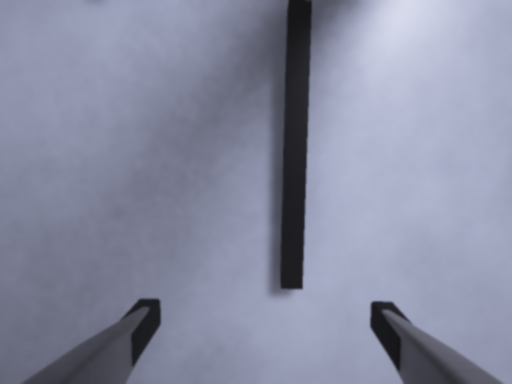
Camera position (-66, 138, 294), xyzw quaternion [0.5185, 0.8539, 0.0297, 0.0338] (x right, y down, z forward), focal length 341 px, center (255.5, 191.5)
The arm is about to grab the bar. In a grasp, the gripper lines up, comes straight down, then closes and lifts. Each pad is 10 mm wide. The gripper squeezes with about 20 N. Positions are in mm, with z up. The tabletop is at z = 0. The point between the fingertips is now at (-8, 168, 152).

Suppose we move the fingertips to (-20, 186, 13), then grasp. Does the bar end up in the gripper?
Yes.

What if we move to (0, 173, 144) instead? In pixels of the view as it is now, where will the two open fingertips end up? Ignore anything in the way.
(169, 323) and (365, 326)

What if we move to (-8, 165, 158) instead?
(151, 315) and (368, 318)
